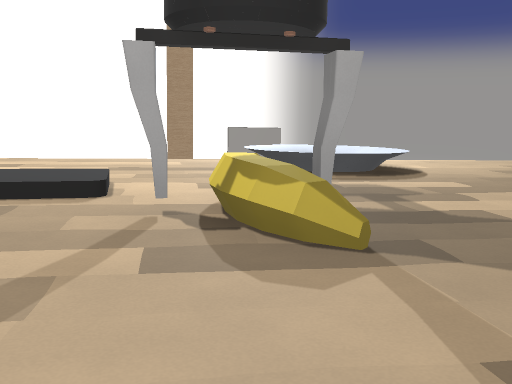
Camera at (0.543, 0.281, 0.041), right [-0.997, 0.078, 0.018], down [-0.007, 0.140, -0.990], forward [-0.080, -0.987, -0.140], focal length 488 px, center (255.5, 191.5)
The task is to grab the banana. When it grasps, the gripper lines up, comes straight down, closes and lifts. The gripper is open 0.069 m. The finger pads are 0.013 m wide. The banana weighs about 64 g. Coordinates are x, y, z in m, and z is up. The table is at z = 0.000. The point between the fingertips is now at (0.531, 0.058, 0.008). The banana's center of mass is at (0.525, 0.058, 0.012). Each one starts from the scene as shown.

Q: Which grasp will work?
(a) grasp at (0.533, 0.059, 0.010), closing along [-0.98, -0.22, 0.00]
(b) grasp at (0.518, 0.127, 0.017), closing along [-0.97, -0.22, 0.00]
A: (a)

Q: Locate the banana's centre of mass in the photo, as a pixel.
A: (256, 185)
